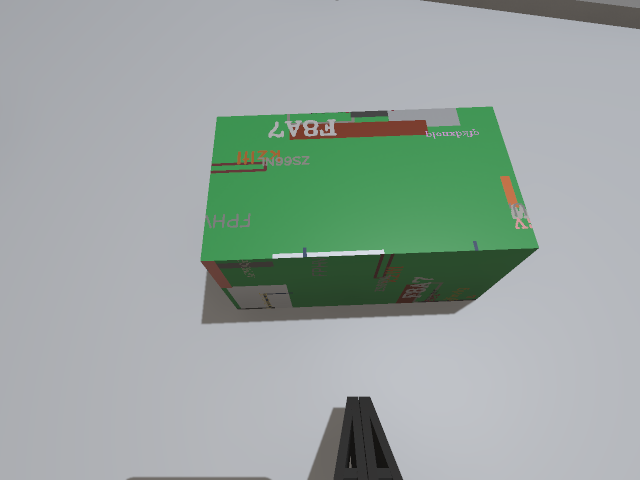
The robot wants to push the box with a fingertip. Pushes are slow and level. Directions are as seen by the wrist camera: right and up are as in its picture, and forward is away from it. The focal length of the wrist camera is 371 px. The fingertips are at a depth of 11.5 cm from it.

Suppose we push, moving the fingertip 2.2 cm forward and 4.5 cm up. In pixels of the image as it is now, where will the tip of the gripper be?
[352, 263]

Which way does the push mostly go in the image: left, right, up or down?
up

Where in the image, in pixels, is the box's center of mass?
[355, 215]

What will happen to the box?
It slides along with almost no turn.

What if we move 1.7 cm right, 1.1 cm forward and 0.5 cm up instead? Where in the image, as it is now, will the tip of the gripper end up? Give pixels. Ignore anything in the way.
[404, 385]

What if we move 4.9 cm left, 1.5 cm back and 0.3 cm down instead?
[181, 450]
